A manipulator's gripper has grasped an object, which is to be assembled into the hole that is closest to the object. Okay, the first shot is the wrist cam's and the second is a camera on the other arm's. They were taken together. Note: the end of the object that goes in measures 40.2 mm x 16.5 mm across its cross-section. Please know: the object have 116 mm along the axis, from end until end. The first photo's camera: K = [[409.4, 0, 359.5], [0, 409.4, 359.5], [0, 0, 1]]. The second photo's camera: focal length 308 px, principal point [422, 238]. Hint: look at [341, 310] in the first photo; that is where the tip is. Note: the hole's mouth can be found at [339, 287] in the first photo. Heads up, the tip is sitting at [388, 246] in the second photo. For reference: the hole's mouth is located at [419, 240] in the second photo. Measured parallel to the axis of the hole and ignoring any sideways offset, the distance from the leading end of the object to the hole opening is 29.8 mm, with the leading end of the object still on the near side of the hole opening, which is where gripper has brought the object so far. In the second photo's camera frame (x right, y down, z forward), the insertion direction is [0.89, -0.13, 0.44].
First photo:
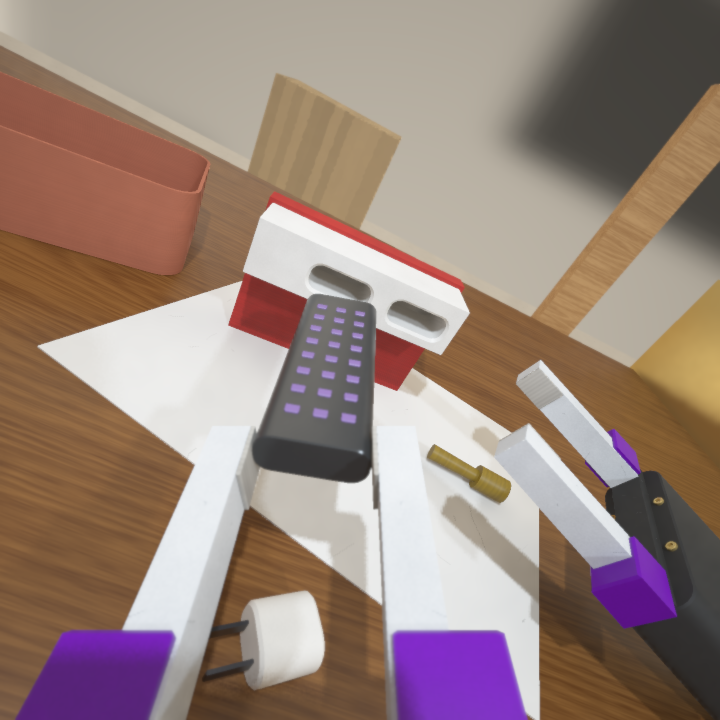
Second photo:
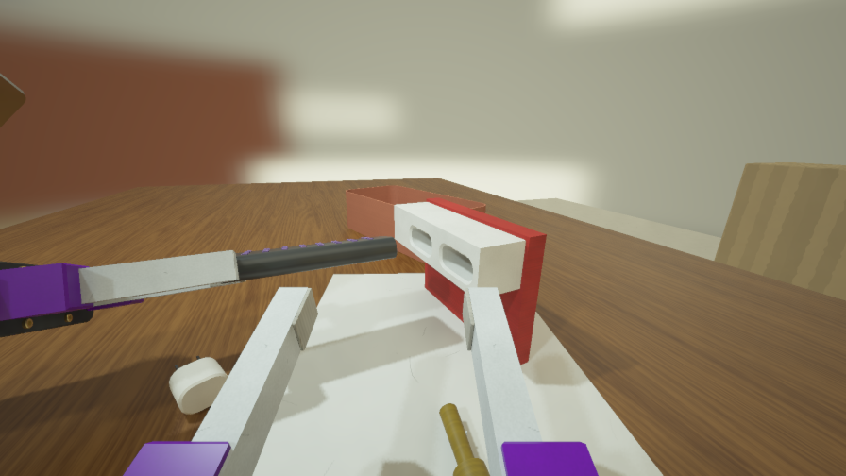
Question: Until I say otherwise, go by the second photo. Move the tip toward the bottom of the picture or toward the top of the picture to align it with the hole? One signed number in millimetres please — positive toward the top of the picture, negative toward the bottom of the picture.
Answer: 1
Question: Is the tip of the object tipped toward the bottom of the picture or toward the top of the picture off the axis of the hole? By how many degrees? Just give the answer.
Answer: Down, 1°
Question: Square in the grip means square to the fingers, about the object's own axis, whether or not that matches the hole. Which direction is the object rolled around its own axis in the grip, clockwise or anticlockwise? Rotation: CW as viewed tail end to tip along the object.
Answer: Clockwise
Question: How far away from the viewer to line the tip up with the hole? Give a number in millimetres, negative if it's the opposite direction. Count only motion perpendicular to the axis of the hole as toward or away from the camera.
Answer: 3
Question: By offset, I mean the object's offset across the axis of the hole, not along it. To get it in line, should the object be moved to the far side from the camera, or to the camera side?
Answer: To the far side from the camera, 3 mm.
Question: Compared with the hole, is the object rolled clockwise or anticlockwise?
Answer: Anticlockwise
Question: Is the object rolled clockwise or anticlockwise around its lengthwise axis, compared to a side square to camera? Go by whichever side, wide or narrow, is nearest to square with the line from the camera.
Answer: Clockwise
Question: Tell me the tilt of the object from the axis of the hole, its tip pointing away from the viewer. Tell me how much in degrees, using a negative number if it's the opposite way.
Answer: -2
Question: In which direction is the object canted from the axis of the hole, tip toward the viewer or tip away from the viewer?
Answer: Toward
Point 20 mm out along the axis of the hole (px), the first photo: [337, 301]
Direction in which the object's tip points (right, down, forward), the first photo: [0.05, -0.54, 0.84]
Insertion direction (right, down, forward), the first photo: [0.02, -0.55, 0.84]
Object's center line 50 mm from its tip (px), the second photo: [325, 254]
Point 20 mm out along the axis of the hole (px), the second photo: [398, 243]
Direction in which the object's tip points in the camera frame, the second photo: [0.91, -0.12, 0.41]
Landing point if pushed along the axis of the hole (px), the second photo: [421, 241]
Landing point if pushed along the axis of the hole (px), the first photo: [344, 289]
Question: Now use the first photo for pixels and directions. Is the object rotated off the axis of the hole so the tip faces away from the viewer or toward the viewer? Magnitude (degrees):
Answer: Away, 1°
